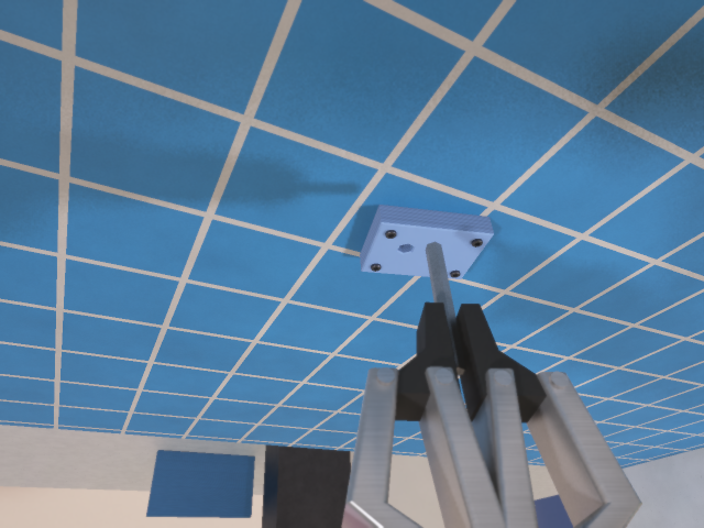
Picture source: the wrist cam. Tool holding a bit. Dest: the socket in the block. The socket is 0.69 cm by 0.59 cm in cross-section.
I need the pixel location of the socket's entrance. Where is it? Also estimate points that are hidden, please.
(405, 249)
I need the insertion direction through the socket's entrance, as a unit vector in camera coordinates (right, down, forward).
[-0.05, -0.82, 0.57]
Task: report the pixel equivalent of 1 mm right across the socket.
2.3
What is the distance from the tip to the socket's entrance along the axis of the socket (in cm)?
2.08
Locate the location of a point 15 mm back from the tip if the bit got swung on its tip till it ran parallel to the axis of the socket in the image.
(439, 282)
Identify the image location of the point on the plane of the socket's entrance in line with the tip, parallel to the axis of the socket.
(425, 202)
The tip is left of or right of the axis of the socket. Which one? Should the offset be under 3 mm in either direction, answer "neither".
Right
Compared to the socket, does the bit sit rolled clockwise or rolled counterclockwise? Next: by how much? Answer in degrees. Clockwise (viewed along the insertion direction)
Unclear from this view: somewhere between 15° clockwise and 15° counterclockwise. A closer look or another angle would help.
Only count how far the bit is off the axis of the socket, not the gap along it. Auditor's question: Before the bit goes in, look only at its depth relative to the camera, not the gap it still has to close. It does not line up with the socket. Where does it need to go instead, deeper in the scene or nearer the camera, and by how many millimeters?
Deeper in the scene, 27.8 mm
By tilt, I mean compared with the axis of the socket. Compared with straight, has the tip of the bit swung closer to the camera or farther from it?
farther
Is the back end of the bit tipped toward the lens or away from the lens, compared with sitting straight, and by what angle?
Toward the lens, 7°
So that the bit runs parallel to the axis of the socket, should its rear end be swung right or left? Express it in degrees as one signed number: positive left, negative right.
0
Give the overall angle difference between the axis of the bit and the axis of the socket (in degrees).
7
